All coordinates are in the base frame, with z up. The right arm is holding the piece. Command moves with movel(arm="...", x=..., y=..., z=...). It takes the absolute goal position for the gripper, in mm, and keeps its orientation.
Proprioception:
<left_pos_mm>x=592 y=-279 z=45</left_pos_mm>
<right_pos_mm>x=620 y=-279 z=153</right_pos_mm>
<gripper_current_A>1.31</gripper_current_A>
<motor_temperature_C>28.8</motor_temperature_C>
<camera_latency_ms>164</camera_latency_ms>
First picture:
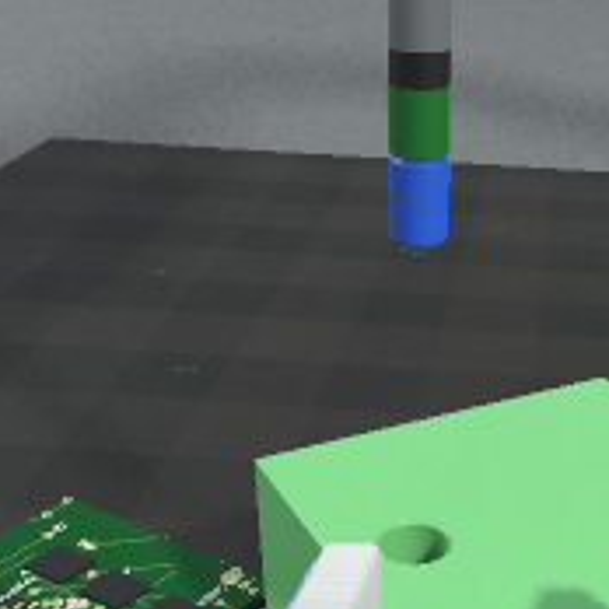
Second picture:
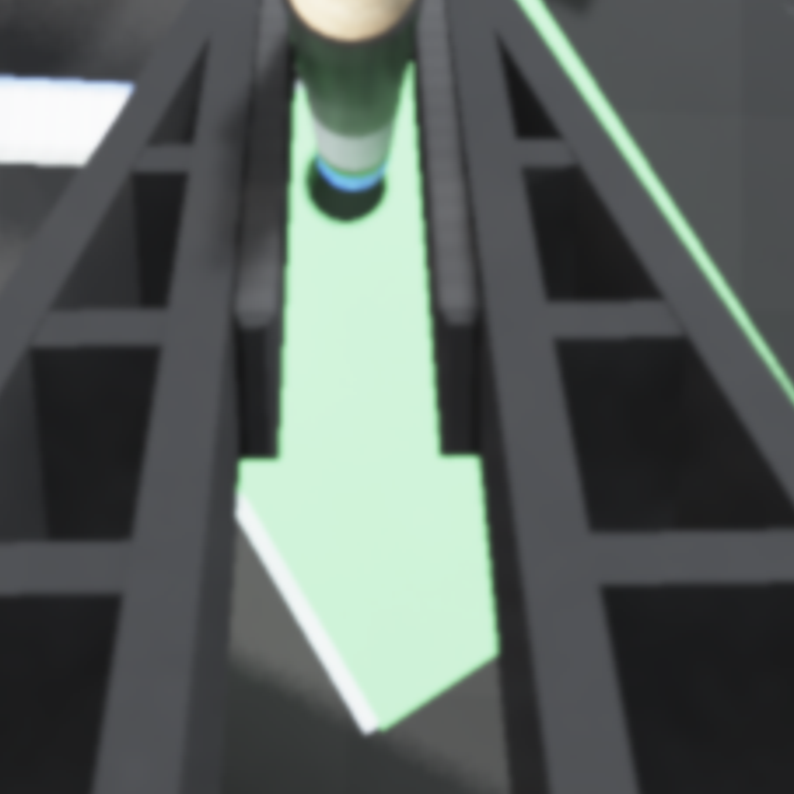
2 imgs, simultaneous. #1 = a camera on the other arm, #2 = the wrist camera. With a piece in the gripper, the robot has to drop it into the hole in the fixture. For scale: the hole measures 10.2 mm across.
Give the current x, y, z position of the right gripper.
x=620 y=-279 z=153
